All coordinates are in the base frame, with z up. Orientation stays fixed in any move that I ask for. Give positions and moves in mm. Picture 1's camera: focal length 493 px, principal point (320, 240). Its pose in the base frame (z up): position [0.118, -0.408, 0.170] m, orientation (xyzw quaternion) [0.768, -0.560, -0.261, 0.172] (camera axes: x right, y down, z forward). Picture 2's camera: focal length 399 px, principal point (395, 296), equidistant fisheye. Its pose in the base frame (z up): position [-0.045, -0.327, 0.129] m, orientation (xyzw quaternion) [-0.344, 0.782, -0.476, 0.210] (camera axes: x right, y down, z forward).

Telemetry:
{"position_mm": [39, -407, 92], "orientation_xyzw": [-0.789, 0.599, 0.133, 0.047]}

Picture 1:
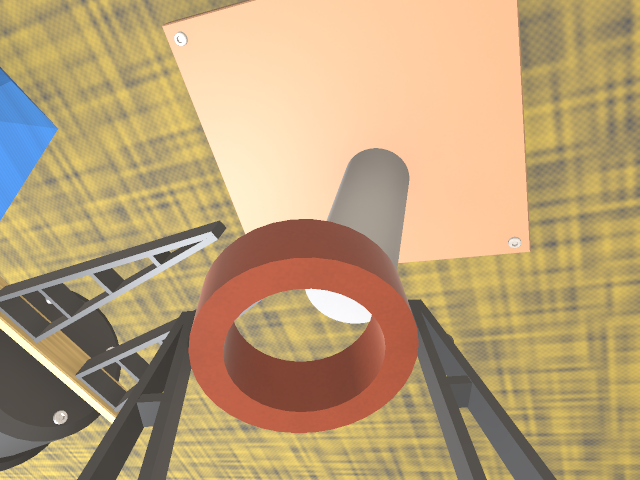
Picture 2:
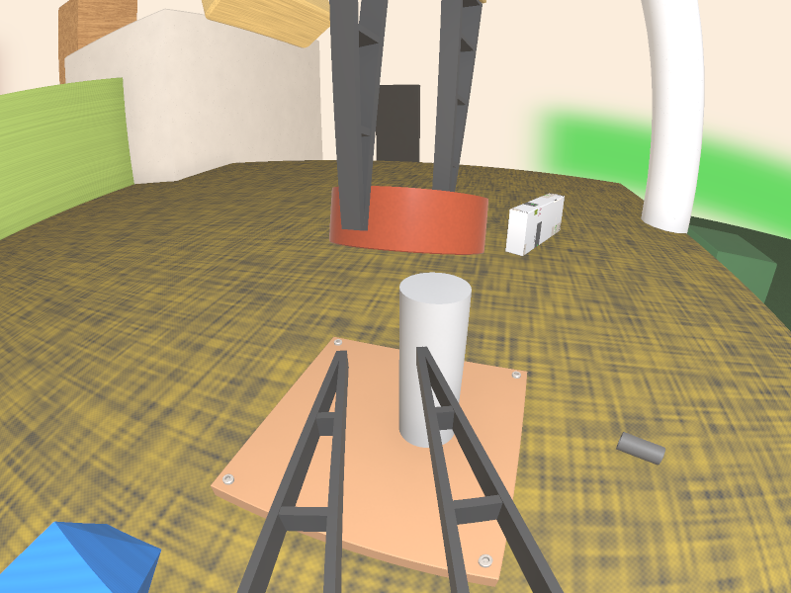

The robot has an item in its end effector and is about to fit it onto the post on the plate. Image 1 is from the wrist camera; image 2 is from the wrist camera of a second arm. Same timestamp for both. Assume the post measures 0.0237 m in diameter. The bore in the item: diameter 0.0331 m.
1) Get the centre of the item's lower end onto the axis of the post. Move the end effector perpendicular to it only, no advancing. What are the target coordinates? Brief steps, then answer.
Now at [39, -407, 92]
Move by [-4, -10, 0]
x: 39 - 4 = 35
y: -407 - 10 = -417
z: 92 + 0 = 92
Answer: [35, -417, 92]
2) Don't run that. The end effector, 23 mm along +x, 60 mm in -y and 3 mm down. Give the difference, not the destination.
[23, -60, -3]
